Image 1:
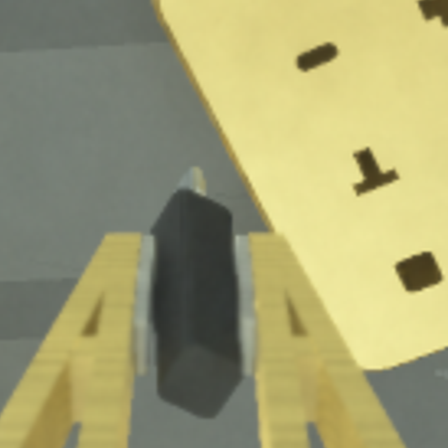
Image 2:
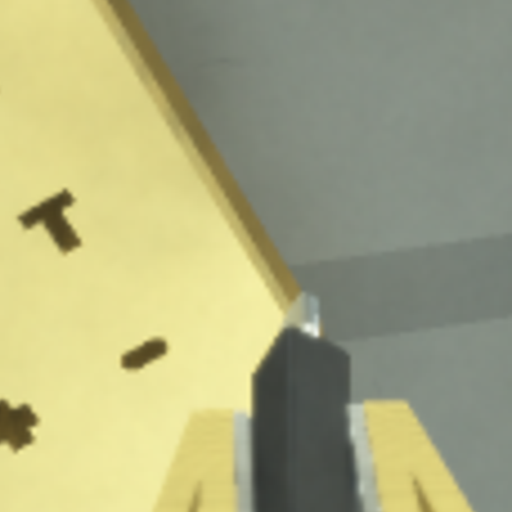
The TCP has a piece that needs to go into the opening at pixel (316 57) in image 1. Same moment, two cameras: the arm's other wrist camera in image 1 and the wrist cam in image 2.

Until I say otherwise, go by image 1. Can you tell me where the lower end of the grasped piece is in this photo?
(187, 178)
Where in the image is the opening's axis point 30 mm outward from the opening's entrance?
(330, 136)
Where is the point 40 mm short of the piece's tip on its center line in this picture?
(197, 332)
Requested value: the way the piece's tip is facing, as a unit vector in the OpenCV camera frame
[-0.04, -0.34, 0.94]
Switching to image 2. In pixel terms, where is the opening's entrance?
(144, 354)
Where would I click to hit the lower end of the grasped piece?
(298, 306)
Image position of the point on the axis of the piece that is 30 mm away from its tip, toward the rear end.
(301, 450)
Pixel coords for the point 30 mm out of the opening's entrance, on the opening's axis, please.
(144, 480)
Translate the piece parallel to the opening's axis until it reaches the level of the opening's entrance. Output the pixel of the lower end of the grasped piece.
(286, 250)
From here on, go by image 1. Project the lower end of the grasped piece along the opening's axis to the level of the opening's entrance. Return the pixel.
(193, 134)
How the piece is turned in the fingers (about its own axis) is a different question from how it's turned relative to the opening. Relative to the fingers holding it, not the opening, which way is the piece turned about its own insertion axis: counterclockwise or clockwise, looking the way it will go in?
Clockwise
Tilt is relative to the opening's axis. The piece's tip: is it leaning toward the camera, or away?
away
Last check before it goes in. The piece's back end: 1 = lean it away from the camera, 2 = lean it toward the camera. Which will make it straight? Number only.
1
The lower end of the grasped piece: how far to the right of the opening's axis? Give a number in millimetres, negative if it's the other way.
-19.5
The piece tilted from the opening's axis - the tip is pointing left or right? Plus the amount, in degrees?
Left, 5 degrees
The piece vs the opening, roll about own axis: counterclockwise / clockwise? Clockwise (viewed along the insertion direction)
Counterclockwise
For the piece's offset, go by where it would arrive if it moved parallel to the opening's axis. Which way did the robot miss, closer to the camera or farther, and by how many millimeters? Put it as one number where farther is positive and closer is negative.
+13.0 mm
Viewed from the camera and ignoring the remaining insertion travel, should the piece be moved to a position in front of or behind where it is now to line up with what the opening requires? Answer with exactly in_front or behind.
in_front
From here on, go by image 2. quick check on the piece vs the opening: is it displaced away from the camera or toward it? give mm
toward the camera, 12.9 mm
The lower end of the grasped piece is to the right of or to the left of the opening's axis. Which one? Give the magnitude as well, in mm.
Right, 19.6 mm
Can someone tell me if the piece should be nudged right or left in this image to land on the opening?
It should be nudged left.
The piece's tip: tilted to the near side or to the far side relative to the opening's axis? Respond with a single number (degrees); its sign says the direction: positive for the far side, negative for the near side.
-2
